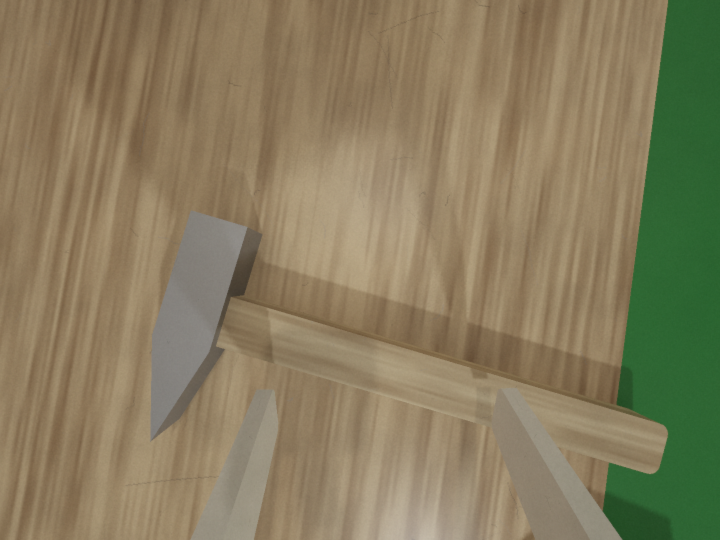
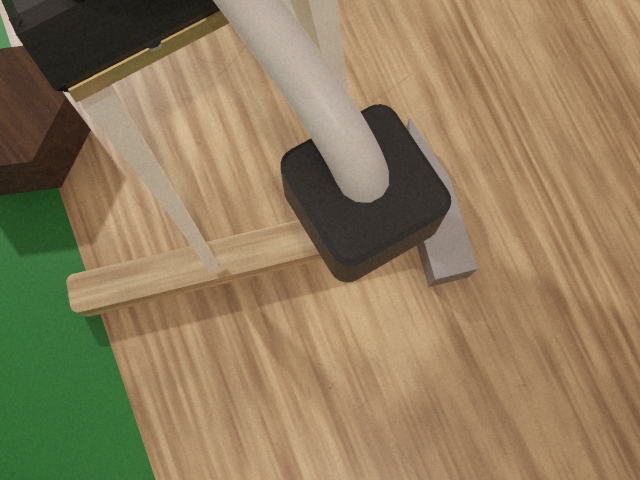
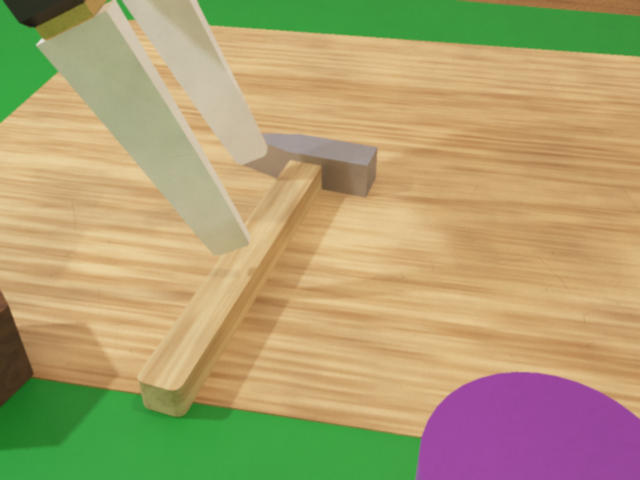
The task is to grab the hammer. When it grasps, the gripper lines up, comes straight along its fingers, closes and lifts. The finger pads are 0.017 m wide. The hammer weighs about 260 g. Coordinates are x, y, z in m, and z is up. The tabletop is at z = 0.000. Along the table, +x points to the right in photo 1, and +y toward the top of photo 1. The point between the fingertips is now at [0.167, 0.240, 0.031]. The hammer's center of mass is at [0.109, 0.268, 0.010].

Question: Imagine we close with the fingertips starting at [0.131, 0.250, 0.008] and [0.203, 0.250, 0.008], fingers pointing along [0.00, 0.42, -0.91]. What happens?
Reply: A finger hits the hammer on the way in.
